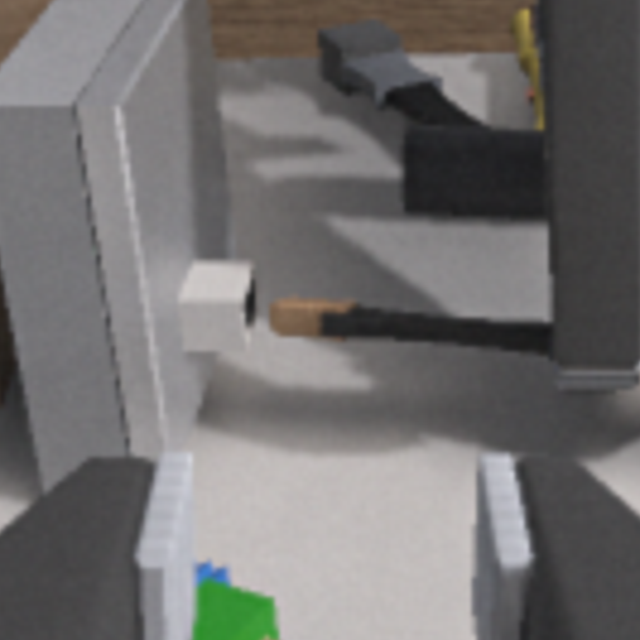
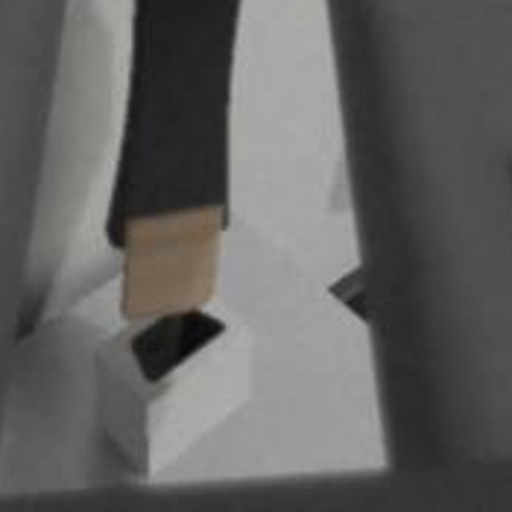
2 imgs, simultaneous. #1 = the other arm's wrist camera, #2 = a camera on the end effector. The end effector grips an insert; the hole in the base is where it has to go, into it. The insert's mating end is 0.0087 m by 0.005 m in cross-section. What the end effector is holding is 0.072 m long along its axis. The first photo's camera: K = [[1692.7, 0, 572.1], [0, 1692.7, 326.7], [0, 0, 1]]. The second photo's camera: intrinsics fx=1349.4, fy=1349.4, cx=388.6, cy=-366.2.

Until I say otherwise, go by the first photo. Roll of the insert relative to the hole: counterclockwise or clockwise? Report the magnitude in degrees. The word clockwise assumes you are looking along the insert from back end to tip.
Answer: 23° clockwise
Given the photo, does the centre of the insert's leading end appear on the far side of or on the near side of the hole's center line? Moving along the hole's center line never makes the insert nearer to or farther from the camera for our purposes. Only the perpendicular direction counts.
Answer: far side
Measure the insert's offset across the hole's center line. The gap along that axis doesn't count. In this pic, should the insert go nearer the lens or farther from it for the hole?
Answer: Nearer
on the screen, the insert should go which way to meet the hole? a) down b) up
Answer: b
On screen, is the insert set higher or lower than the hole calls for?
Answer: lower
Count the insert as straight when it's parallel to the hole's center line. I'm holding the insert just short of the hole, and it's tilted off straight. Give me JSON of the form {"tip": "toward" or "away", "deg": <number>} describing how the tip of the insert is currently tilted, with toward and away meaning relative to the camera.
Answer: {"tip": "away", "deg": 5}
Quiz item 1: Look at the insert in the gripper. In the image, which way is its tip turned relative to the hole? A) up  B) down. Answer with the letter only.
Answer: A
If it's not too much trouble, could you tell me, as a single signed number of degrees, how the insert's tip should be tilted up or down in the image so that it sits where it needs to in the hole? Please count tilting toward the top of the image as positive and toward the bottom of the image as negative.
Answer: -5°
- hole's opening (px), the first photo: [249, 305]
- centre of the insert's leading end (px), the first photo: [276, 315]
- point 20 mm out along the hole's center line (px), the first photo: [389, 305]
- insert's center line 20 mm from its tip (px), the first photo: [413, 327]
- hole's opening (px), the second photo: [173, 338]
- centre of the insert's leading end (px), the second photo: [161, 298]
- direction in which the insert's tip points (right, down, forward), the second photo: [-0.12, 0.96, 0.25]
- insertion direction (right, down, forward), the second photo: [-0.06, 0.93, 0.35]
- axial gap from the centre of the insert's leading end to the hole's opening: 3.6 mm
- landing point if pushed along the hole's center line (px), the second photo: [161, 327]
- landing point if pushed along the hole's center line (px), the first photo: [251, 315]
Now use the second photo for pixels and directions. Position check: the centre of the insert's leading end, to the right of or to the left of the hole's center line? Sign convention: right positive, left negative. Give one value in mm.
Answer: -1.1
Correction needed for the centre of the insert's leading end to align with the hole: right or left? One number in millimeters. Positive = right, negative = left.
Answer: 1.1
